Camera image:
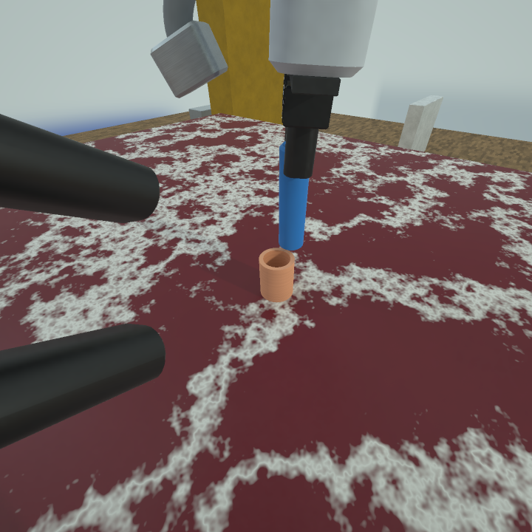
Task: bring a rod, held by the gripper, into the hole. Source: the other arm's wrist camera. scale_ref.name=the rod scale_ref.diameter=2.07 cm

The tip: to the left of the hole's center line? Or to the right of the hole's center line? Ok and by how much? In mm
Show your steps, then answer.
Tip at x=290, y=244, hole at x=276, y=258
Gap along the axis ≈ 4.1 mm
Pushed straight in, it lands at x=290, y=247
Its miss has a component of 13.6 px right
Scale that way ≈ 1.19 px/mm
Offset = 13.6 / 1.19 = 11.4 mm
Answer: 11.4 mm right
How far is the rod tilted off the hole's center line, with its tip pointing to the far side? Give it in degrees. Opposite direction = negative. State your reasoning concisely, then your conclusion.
If it were straight, the rod would be seen about 54° from end-on
It's seen about 50° from end-on
Its tail end leans 54 - 50 = 4° to the near side, so its tip points to the far side
Answer: 4
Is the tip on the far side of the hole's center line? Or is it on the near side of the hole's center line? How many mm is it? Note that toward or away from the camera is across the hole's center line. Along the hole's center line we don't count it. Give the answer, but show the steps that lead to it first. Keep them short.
Tip at x=290, y=244, hole at x=276, y=258
Gap along the axis ≈ 4.1 mm
Pushed straight in, it lands at x=290, y=247
Its miss has a component of 10.8 px to the far side
Scale that way ≈ 0.73 px/mm
Offset = 10.8 / 0.73 = 14.8 mm
Answer: 14.8 mm to the far side
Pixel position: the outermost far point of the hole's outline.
x=277, y=250
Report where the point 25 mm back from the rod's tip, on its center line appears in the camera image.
x=291, y=219
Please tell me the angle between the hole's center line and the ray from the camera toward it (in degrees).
51
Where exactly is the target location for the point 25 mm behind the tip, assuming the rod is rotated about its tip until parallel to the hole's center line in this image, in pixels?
x=291, y=218
